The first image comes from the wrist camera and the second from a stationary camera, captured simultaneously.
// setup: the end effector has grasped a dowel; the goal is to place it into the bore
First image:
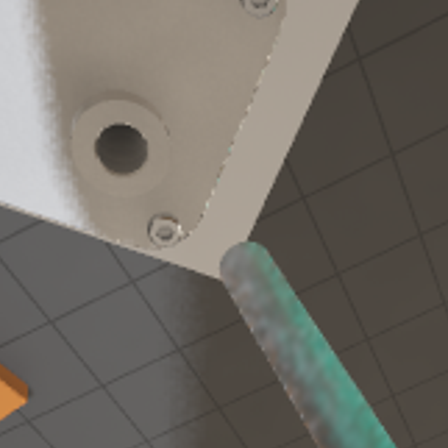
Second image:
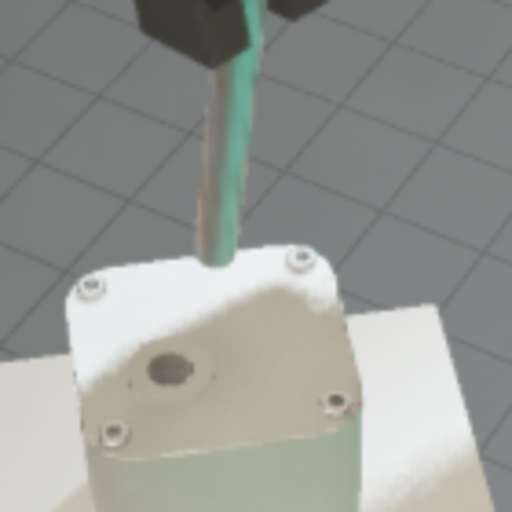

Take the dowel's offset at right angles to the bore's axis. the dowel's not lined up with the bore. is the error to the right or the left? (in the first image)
to the right
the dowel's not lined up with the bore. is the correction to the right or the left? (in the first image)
to the left
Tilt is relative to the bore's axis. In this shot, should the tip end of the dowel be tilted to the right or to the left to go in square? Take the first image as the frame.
It should be tilted to the right.
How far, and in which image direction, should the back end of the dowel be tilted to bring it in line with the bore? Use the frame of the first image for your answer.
10° to the left
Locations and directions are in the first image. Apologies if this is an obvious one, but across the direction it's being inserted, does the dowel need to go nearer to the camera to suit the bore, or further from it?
further
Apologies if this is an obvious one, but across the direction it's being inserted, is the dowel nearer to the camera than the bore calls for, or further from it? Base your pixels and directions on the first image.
nearer
